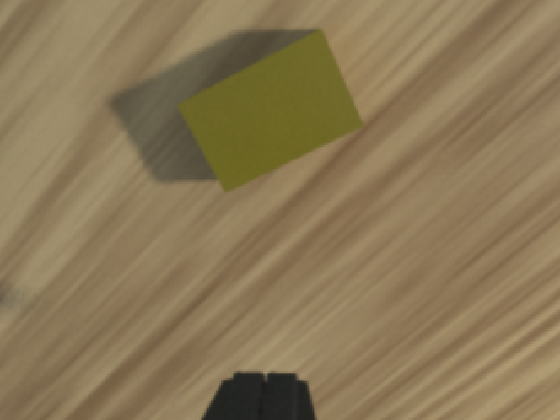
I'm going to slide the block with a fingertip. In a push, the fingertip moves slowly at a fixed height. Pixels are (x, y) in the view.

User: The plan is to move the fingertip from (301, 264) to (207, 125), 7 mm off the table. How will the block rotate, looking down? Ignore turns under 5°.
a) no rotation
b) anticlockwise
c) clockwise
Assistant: c
